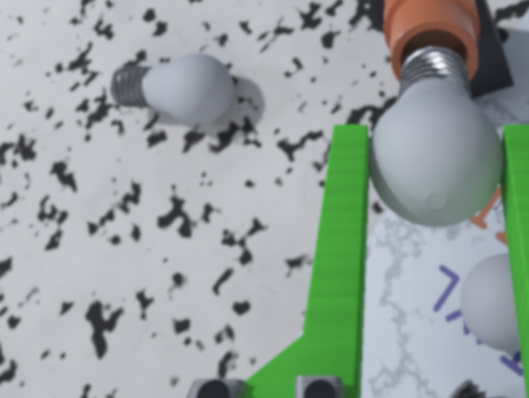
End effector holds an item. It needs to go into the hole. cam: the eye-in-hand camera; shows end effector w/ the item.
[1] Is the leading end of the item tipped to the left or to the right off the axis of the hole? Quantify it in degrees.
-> 2° right
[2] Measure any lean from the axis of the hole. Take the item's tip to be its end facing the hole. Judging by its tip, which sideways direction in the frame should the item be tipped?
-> Left
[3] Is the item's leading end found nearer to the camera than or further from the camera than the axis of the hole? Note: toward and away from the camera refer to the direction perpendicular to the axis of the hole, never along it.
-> nearer
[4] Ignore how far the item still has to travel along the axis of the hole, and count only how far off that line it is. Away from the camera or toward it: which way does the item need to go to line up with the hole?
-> away
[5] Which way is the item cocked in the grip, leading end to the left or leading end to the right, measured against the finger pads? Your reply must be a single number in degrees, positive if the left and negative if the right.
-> -2
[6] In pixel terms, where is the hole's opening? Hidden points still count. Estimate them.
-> (434, 60)
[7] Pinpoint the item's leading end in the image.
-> (434, 76)
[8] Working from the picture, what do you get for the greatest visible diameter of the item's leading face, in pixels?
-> 63
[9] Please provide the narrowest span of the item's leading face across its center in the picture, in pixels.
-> 55
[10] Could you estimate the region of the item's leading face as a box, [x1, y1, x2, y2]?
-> [402, 47, 465, 103]
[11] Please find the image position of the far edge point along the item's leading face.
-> (436, 103)
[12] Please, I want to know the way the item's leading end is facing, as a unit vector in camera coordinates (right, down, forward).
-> [0.04, -0.50, 0.87]
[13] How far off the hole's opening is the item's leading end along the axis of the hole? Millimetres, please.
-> 9.6 mm
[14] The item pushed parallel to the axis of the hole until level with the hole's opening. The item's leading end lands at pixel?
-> (432, 57)
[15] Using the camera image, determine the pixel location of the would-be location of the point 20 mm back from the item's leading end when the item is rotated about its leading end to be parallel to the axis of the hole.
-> (438, 119)
